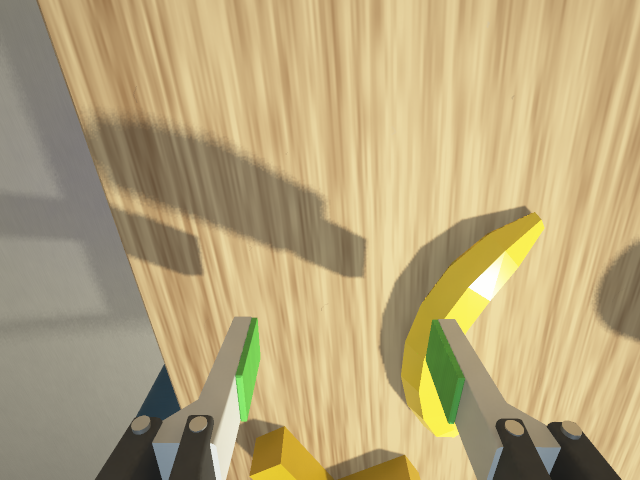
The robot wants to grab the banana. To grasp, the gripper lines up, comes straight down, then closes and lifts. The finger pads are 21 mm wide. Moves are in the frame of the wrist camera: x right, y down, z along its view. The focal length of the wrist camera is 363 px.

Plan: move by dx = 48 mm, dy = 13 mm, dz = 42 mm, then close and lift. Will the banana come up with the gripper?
Yes
